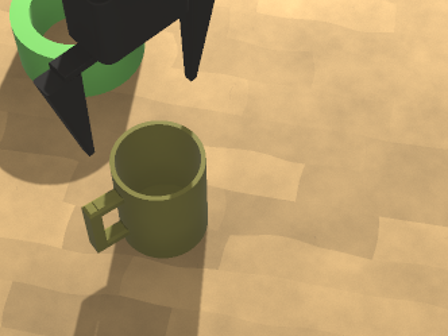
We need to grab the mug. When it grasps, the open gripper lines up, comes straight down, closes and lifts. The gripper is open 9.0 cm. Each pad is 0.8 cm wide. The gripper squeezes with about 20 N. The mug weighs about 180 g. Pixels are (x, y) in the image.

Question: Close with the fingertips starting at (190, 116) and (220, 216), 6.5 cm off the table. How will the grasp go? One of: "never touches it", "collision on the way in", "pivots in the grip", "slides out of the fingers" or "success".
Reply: slides out of the fingers
